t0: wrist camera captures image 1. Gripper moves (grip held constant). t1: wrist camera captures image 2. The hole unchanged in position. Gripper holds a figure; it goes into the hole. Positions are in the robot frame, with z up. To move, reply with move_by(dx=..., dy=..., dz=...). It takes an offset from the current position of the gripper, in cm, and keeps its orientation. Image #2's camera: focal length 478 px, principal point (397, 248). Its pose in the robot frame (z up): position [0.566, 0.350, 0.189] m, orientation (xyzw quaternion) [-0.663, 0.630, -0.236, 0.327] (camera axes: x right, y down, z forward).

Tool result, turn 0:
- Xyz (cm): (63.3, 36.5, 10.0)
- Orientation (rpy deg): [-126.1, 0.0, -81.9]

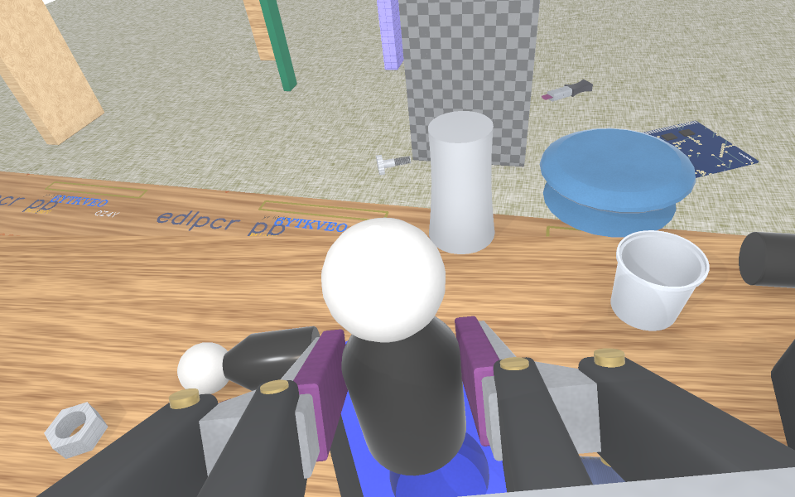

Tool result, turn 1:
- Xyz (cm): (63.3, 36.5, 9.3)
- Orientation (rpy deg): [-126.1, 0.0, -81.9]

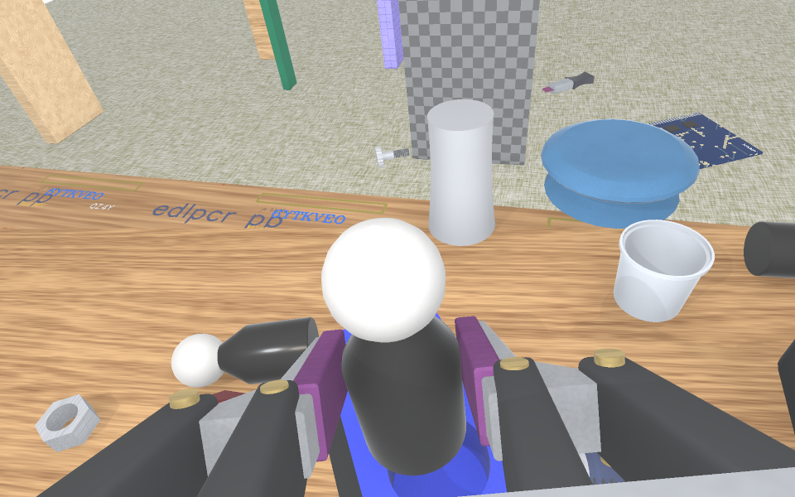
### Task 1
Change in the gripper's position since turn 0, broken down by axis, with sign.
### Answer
(0.0, 0.0, -0.7)

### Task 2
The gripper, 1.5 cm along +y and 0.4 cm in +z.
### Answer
move_by(dx=0.0, dy=1.5, dz=0.4)
